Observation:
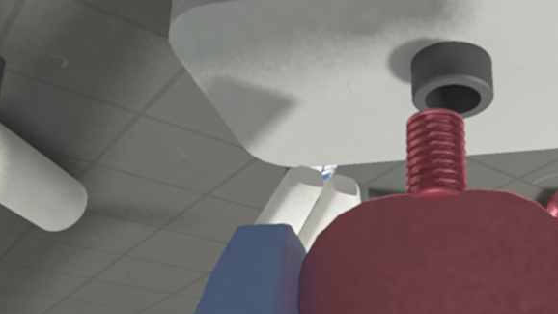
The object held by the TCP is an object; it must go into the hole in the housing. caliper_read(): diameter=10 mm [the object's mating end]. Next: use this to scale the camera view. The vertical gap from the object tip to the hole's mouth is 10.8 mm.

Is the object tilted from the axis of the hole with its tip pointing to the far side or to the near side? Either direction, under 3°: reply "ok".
ok

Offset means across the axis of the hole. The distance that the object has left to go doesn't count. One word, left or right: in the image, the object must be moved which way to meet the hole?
right

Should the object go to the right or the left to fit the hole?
It should go to the right.

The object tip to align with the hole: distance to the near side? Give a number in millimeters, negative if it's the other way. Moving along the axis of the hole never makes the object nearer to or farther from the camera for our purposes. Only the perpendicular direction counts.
-11

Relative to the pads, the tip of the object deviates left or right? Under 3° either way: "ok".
ok
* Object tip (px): (435, 122)
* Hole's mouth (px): (452, 100)
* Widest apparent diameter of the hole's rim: 57 px
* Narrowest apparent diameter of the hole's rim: 30 px
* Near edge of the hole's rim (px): (452, 84)
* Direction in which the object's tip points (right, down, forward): [-0.02, -0.94, 0.34]
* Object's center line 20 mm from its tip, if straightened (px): (439, 236)
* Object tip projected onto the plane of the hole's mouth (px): (433, 66)
